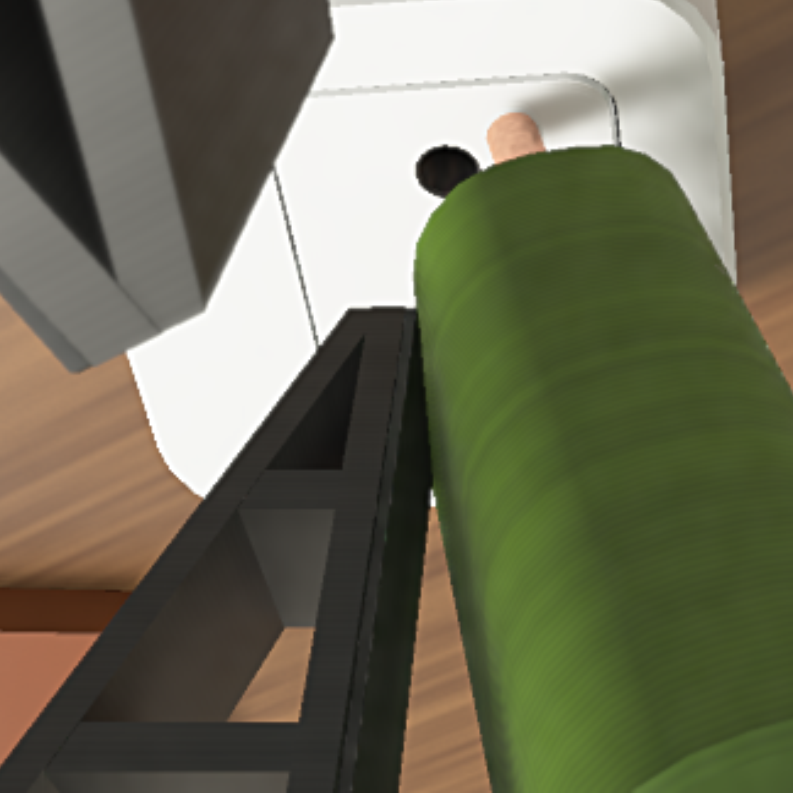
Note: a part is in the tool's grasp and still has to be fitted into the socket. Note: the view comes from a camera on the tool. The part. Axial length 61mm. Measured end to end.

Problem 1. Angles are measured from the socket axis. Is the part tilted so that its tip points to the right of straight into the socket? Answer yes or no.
no
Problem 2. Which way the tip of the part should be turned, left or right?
It should be turned to the right.
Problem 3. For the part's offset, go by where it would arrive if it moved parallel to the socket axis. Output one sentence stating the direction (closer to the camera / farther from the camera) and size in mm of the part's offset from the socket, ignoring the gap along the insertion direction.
The part is 5.4 mm closer to the camera.
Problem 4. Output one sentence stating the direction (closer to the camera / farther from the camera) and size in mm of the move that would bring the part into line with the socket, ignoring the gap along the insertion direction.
Move it 5.4 mm farther from the camera.
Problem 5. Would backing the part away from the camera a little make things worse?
No
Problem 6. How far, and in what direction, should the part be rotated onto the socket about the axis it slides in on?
5 degrees counterclockwise
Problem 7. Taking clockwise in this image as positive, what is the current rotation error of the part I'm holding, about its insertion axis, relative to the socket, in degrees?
+5°
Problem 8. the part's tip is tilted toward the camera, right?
no
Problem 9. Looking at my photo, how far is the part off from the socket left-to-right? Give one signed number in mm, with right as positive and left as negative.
+4.1 mm
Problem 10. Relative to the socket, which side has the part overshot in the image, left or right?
Right
